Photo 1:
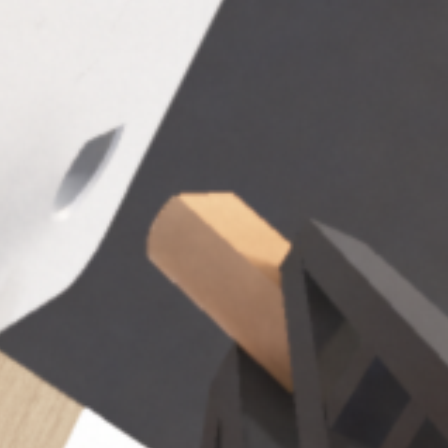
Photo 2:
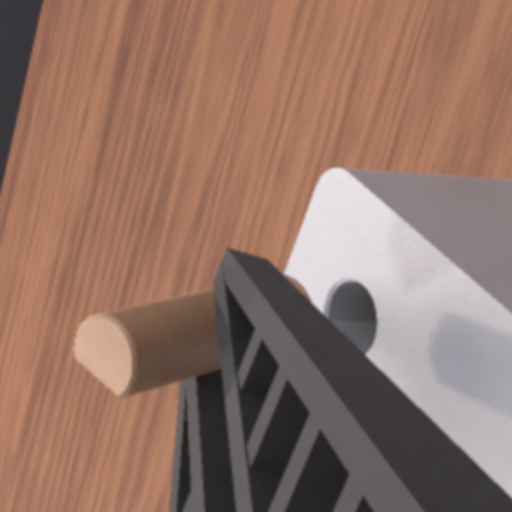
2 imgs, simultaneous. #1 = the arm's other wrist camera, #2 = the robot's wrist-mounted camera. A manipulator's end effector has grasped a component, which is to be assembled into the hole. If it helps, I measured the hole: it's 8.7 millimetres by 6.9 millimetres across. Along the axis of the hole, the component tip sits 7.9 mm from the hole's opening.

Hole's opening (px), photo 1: x=89, y=166
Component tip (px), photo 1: x=187, y=217
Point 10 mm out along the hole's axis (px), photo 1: x=202, y=236
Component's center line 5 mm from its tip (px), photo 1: x=232, y=258
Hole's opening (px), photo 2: x=349, y=319
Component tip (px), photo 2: x=285, y=310
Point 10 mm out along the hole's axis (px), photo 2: x=277, y=319
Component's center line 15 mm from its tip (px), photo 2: x=199, y=332
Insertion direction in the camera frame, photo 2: [0.87, 0.09, 0.48]
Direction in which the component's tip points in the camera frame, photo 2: [0.68, -0.01, 0.73]
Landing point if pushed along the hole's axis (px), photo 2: x=341, y=310
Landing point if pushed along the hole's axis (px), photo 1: x=98, y=162
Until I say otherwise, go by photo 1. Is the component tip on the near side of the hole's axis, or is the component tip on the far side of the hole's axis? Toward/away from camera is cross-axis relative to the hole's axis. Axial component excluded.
Far side
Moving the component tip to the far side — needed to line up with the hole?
No
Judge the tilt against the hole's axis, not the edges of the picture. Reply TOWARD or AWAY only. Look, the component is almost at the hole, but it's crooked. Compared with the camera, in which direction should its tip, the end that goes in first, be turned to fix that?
TOWARD
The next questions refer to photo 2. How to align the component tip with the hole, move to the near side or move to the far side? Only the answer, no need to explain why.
Near side
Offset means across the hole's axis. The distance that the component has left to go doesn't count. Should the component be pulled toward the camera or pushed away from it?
pulled
